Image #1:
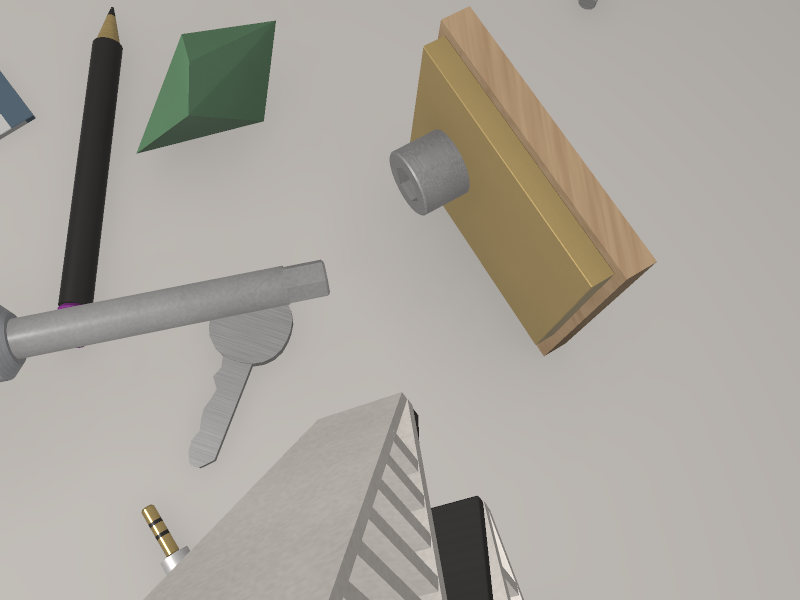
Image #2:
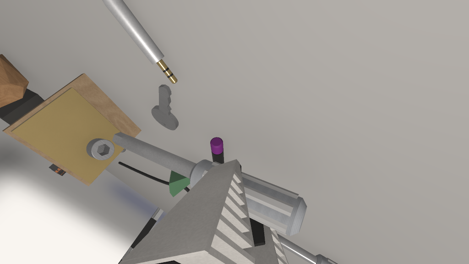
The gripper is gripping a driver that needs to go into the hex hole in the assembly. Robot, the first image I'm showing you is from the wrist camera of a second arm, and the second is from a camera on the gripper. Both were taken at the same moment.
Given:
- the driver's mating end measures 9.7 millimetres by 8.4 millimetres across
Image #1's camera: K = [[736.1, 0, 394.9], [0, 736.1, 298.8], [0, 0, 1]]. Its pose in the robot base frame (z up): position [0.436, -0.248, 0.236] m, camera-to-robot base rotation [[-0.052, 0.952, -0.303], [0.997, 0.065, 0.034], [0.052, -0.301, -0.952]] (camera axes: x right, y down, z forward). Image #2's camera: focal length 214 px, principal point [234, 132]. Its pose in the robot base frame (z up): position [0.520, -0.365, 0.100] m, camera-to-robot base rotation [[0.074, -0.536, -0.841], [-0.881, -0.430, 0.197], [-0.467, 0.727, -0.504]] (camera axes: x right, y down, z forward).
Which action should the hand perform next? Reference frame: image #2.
Tilt the driver's rear end 8° toward the top of the picture and 16° toward the viewer, pivoting on its tip. Move the driver 11.4 mm toward the bottom of the picture and 3.6 mm away from the viewer. Then push it straight in.
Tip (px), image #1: [326, 277]
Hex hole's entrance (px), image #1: [406, 184]
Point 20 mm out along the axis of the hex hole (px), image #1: [335, 221]
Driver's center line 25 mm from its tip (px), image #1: [225, 297]
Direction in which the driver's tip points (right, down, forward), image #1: [0.97, -0.20, 0.12]
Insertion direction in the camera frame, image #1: [0.86, -0.48, 0.20]
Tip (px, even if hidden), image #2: [117, 137]
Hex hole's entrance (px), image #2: [103, 149]
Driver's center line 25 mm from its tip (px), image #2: [140, 148]
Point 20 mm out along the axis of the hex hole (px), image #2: [113, 152]
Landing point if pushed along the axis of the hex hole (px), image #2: [103, 135]
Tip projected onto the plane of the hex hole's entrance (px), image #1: [421, 225]
